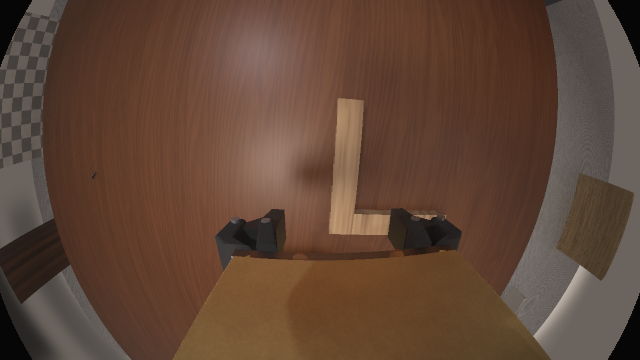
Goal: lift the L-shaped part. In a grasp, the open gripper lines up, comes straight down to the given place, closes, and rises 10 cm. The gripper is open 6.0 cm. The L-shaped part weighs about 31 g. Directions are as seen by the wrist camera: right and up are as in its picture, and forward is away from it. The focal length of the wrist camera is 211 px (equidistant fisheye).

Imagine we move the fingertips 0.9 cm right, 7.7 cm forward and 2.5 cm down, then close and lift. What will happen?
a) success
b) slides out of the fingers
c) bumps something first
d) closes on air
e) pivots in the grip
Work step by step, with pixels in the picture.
Open fingertips: [308, 233] and [371, 232]
Their height above the table: 0.5 cm
Way in: a finger hits the L-shaped part at [374, 227].
Answer: c
